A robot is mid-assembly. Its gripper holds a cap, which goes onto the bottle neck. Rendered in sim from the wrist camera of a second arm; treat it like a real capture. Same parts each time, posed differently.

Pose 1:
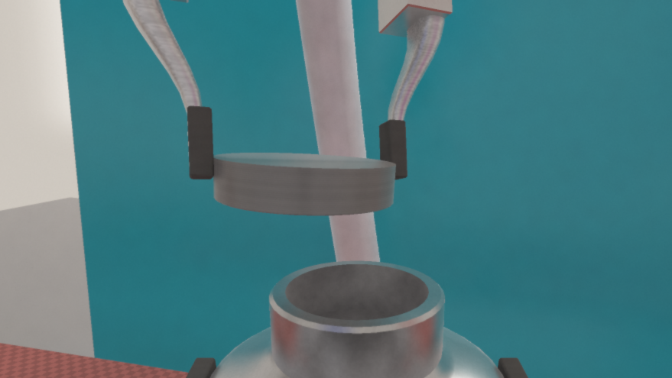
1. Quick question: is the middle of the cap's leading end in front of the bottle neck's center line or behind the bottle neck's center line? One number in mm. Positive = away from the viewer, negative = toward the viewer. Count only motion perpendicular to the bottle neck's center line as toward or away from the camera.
15.7

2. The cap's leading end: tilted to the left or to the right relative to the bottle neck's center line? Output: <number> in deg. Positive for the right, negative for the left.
-3

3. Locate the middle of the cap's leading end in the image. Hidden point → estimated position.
(306, 197)

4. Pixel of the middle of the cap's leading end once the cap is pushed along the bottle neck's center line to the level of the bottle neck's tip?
(308, 270)

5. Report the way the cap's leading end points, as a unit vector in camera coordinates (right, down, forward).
[-0.05, 0.98, 0.21]

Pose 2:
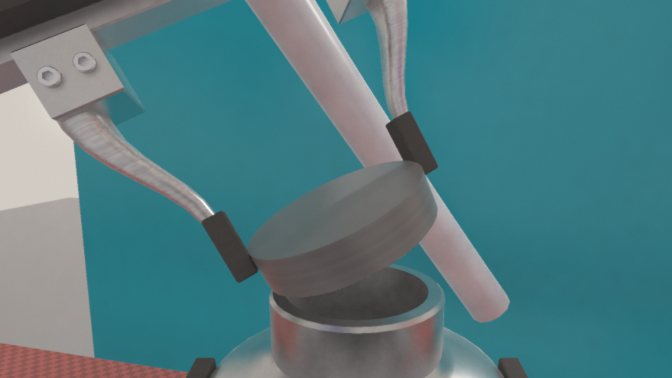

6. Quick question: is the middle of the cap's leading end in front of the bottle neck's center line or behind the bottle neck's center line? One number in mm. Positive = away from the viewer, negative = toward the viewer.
5.9

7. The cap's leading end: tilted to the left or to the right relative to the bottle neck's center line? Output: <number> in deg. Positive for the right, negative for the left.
24

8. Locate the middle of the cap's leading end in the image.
(350, 238)

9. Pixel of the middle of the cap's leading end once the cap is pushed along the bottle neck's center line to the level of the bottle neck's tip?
(350, 280)

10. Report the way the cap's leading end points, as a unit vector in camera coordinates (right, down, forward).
[0.40, 0.85, 0.34]

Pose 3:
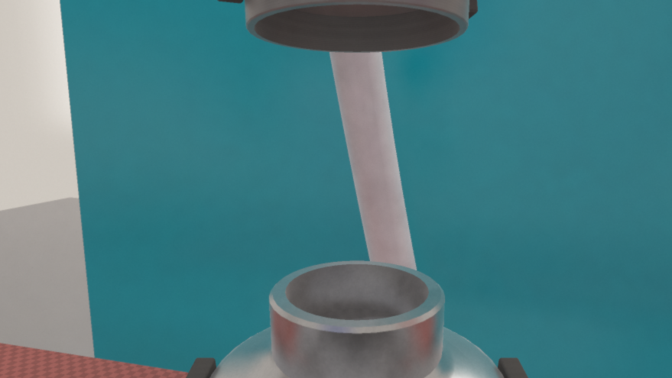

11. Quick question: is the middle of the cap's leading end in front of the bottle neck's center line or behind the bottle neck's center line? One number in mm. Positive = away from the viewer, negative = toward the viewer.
0.0

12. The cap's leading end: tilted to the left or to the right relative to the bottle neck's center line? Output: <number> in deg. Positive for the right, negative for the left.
0

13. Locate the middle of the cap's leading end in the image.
(357, 33)

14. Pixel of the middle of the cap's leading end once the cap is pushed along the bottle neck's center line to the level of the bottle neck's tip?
(357, 287)

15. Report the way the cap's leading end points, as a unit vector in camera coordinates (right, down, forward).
[0.00, 0.97, 0.22]
